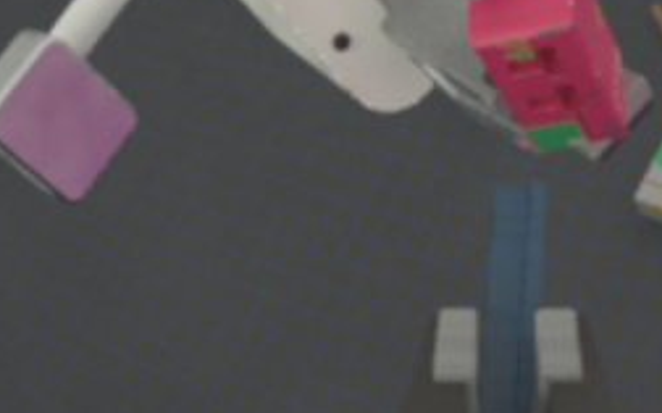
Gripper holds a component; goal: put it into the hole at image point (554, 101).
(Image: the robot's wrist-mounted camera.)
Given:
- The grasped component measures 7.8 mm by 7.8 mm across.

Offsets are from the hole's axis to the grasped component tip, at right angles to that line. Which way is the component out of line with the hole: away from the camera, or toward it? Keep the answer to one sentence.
It is out of line toward the camera.

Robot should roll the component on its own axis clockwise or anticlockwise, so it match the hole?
anticlockwise

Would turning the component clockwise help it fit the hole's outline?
No.

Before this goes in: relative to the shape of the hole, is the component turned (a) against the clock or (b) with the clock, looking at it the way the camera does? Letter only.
b

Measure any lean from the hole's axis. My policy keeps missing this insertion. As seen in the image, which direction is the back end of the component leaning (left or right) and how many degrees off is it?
Left, 4 degrees

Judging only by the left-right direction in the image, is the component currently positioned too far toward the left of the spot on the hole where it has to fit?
Yes

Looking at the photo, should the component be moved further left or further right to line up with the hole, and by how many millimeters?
Further right, 6.4 mm
